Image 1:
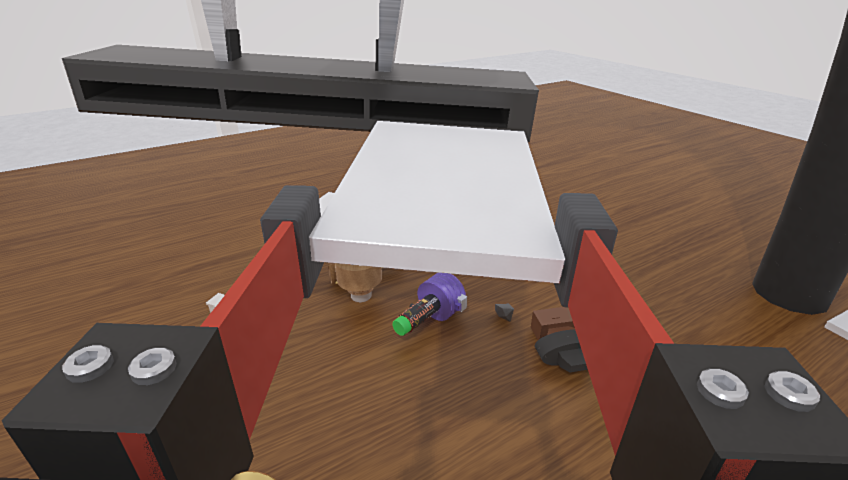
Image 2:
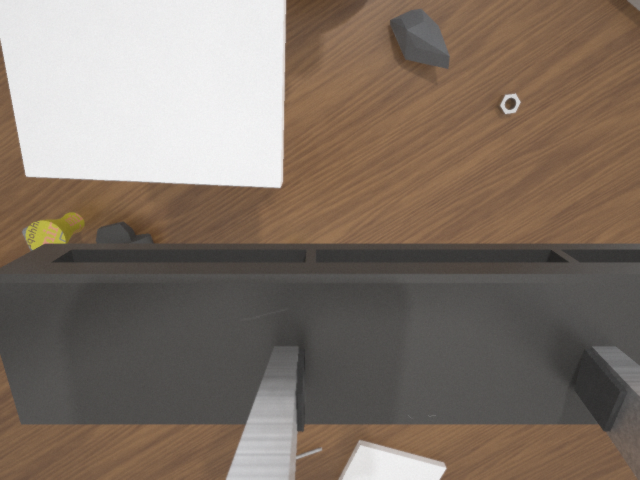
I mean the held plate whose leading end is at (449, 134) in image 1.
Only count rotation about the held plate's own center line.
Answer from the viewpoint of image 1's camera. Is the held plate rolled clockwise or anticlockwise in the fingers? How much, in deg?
Clockwise, 2°
